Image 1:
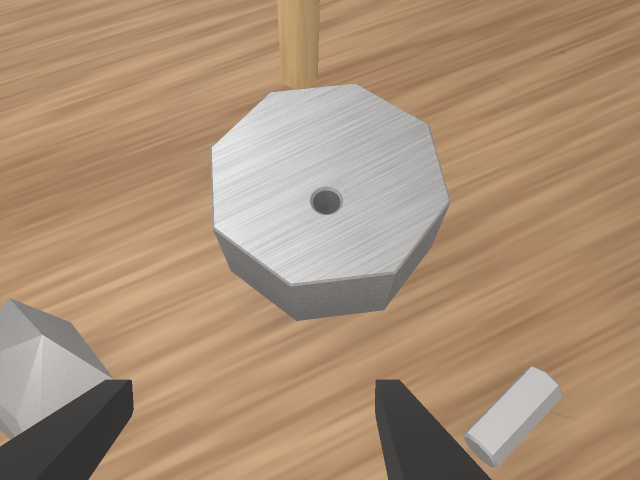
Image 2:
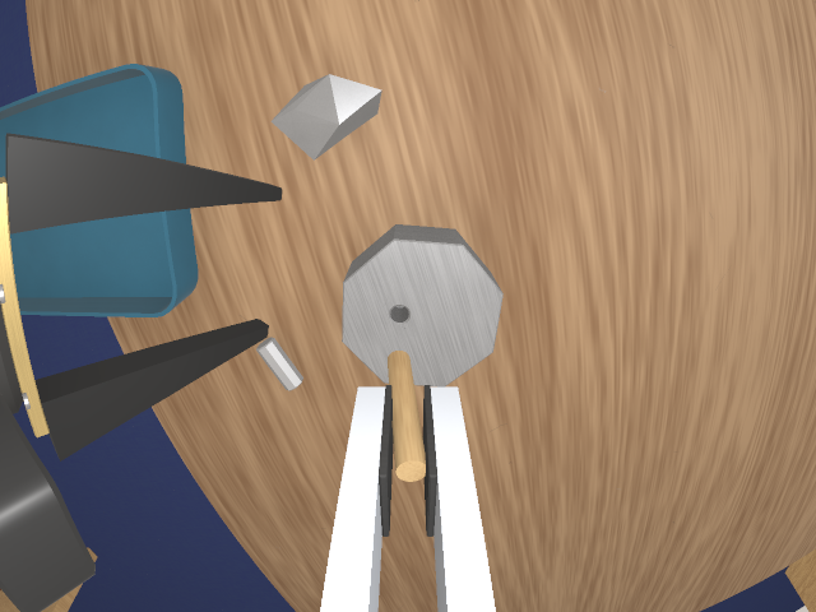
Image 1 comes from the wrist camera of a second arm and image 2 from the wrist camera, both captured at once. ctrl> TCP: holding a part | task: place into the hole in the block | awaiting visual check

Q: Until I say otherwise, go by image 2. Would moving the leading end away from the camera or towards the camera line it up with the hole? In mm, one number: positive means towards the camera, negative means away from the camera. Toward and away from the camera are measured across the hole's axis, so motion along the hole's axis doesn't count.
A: -5.9
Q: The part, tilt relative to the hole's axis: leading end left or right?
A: left
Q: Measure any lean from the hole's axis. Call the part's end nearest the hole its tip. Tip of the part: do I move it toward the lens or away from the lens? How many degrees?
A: Away from the lens, 3°
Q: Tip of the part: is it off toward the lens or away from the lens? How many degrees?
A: Toward the lens, 3°
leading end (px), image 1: (299, 76)
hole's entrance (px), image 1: (326, 200)
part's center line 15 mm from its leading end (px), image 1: (298, 13)
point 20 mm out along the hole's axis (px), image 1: (326, 163)
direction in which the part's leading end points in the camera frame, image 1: [-0.02, 0.53, 0.85]
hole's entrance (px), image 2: (399, 314)
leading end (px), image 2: (398, 360)
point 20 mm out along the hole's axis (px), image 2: (398, 333)
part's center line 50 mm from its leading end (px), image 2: (410, 463)
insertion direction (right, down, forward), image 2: [0.00, -0.38, 0.93]
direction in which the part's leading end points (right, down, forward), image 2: [-0.08, -0.43, 0.90]
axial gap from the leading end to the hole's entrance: 53.0 mm
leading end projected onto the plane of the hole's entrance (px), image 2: (400, 303)
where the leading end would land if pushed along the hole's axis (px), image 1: (307, 202)
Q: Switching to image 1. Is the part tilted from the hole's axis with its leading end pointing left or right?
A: left
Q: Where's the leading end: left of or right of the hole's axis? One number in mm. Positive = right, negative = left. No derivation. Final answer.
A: -5.9
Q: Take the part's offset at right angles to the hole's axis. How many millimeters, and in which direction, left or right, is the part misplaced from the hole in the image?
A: 5.9 mm, left
